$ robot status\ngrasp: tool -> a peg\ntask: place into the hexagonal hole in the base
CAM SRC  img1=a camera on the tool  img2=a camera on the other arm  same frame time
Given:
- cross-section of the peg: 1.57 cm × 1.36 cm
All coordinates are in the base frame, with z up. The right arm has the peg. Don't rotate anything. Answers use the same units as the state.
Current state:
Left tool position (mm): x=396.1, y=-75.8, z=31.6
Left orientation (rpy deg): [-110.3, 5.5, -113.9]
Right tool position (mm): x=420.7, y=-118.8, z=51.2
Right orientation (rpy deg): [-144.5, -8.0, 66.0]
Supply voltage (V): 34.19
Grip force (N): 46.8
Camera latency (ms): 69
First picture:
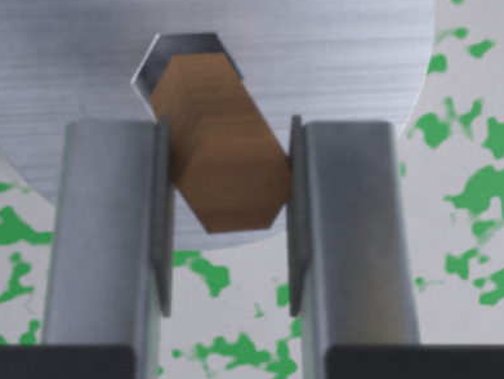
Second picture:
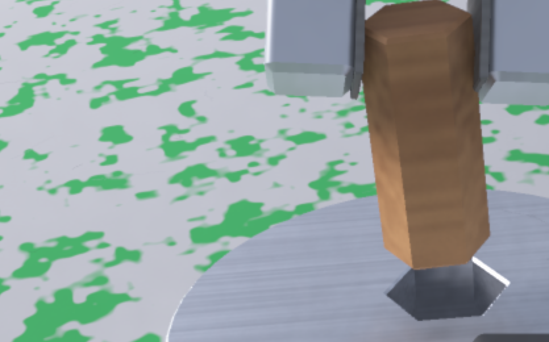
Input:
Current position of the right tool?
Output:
x=420.7, y=-118.8, z=51.2

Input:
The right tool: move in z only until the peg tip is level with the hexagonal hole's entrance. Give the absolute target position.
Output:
x=420.7, y=-118.8, z=43.6

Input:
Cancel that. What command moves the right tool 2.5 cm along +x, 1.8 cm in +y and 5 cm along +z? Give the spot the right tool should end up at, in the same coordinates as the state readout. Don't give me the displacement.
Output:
x=445.7, y=-100.8, z=101.2
